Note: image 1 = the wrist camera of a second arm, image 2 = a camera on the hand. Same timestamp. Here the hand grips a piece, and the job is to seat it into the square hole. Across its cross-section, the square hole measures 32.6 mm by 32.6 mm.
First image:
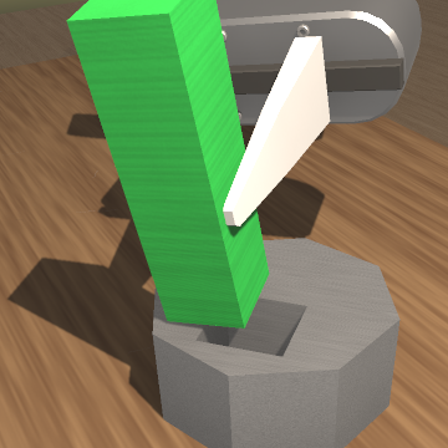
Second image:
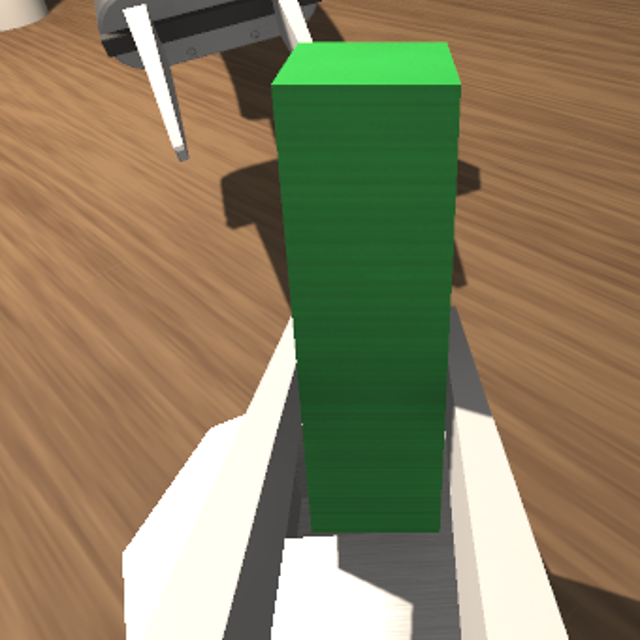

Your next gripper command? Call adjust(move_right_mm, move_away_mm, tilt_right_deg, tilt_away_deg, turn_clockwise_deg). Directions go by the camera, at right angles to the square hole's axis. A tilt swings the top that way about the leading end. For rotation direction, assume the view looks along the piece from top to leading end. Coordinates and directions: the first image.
adjust(12.2, -9.8, 9, 6, 0)

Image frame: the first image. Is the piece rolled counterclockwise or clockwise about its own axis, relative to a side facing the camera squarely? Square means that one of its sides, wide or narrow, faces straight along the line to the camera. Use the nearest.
clockwise

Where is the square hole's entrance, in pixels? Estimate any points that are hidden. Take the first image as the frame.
[252, 322]

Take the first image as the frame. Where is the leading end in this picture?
[219, 297]

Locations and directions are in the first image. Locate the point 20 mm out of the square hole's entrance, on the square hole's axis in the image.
[251, 276]

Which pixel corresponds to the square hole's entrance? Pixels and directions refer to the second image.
[326, 475]

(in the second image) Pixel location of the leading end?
[377, 477]

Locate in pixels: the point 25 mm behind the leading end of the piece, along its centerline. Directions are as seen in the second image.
[376, 405]

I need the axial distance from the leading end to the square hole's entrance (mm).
5.5

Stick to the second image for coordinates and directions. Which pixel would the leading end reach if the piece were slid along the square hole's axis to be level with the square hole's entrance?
[379, 488]

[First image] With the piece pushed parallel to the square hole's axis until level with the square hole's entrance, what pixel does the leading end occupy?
[219, 309]

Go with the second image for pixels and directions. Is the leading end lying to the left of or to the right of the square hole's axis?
right

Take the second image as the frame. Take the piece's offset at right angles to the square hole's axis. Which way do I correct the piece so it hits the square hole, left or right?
left
